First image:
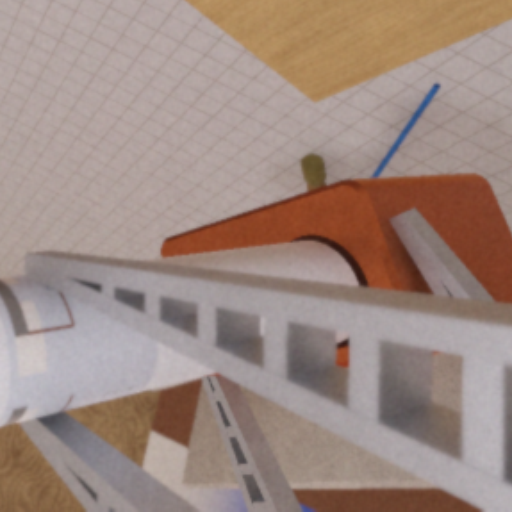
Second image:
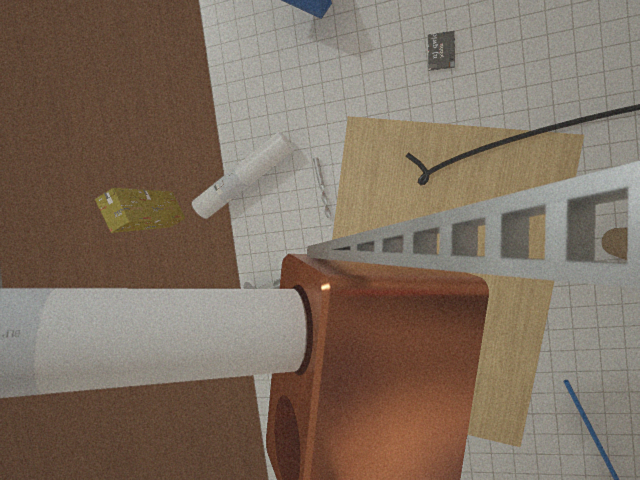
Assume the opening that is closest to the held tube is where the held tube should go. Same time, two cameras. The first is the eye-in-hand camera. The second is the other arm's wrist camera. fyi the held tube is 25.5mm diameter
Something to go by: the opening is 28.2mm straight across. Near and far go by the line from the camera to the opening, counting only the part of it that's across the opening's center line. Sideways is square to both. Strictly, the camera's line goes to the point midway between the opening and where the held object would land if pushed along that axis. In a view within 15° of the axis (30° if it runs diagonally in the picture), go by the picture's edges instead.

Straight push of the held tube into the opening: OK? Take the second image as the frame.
Yes. It's lined up and straight, so guide it straight in.
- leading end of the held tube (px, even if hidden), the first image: (317, 290)
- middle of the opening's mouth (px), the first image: (319, 290)
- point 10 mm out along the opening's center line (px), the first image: (293, 295)
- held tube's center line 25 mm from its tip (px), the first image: (249, 303)
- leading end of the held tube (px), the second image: (294, 328)
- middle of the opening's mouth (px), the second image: (297, 328)
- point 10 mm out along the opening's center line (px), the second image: (266, 330)
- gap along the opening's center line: 0.8 mm
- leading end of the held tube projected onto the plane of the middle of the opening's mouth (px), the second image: (297, 328)
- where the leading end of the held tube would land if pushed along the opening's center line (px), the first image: (319, 290)
